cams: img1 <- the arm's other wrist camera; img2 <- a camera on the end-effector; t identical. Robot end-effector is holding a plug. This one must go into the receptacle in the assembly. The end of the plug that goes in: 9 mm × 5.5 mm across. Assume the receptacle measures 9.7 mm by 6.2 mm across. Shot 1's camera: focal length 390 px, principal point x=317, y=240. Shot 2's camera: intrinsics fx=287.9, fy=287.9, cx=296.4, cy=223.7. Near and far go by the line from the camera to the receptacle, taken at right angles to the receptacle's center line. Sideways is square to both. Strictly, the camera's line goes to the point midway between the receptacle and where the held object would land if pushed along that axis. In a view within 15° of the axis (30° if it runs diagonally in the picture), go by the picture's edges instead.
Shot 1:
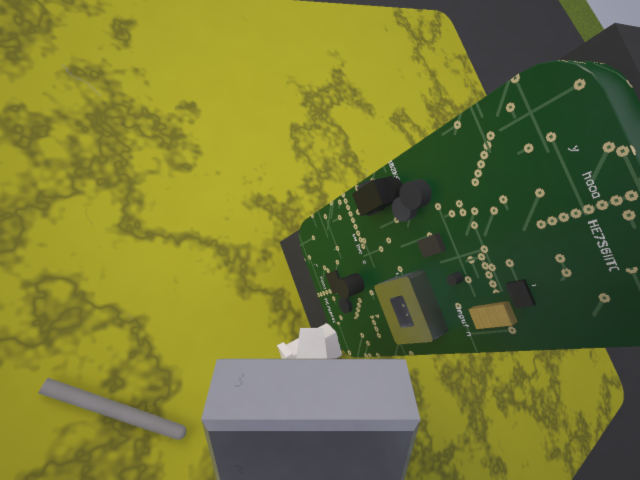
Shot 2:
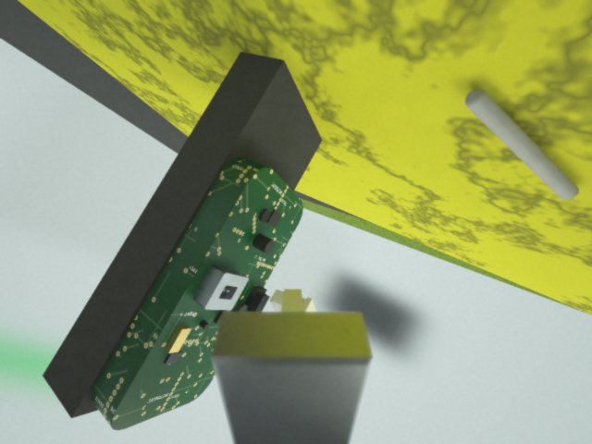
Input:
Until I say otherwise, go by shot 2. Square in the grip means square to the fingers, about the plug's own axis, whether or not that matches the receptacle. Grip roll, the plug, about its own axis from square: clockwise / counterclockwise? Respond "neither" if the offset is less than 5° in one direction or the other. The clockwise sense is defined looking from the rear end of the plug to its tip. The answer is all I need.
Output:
counterclockwise

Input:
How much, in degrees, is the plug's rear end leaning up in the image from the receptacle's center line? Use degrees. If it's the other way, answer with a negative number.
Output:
12.0

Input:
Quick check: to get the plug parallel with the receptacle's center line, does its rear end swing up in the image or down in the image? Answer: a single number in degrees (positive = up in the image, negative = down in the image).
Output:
-12.0

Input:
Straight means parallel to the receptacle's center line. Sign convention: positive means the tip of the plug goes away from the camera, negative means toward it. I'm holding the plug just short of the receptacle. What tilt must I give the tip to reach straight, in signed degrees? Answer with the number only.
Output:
-7.9

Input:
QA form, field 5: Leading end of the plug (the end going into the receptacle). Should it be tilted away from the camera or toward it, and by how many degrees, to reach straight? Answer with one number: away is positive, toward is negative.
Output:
-7.9°

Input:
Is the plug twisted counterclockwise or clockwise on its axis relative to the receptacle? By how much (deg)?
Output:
clockwise, 30.3°

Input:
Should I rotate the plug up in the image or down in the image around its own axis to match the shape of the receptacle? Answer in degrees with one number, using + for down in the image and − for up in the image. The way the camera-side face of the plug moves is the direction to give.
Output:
30.3

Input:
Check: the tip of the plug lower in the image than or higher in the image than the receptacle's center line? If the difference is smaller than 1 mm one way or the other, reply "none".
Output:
higher

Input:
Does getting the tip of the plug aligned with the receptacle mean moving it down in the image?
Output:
yes
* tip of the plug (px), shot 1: x=334, y=338
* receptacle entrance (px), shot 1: x=401, y=311
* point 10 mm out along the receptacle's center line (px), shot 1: x=378, y=323
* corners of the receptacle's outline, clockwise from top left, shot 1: x=389, y=298, x=402, y=295, x=414, y=326, x=400, y=328
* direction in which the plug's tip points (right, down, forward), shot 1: [0.86, -0.38, 0.35]
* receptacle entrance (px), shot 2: x=228, y=292
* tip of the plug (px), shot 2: x=275, y=301
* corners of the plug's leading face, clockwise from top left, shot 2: x=276, y=288, x=281, y=301, x=275, y=313, x=269, y=300
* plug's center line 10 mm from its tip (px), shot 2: x=297, y=308
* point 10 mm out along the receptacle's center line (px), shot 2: x=245, y=305
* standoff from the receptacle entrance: 21 mm
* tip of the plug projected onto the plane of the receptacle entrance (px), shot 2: x=238, y=276
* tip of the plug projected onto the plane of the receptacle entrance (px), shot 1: x=384, y=314
